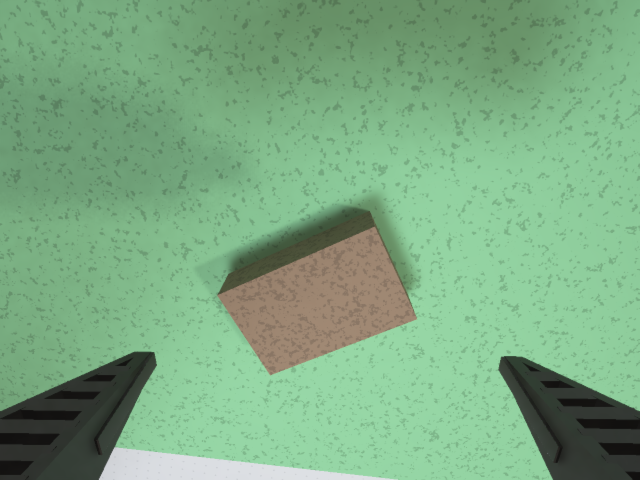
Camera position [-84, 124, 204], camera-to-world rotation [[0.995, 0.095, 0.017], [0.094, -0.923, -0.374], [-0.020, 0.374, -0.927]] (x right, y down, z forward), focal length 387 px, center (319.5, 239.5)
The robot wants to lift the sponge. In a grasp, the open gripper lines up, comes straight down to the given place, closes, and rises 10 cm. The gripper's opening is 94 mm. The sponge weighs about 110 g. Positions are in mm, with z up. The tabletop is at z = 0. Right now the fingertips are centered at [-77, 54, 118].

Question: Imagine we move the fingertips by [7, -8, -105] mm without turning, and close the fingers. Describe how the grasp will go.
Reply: It slips out as the fingers close.

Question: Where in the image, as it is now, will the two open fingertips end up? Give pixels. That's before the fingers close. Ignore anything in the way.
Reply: [250, 242] and [426, 244]

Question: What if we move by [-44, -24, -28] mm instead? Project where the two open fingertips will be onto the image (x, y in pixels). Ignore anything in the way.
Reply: [69, 350] and [327, 353]

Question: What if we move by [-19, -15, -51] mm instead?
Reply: [163, 301] and [393, 303]

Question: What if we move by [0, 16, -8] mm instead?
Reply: [163, 292] and [503, 296]

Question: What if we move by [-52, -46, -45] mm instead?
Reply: [83, 365] and [304, 367]
